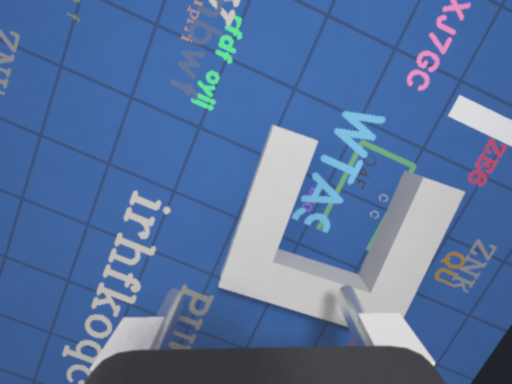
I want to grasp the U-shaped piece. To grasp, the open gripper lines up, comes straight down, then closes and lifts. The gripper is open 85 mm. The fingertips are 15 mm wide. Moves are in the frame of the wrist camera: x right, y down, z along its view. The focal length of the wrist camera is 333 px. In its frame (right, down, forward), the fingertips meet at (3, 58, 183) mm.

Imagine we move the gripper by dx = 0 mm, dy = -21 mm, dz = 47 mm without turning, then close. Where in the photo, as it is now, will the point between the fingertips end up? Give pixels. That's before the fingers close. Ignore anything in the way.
(259, 246)

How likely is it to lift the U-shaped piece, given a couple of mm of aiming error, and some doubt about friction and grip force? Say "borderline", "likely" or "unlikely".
likely
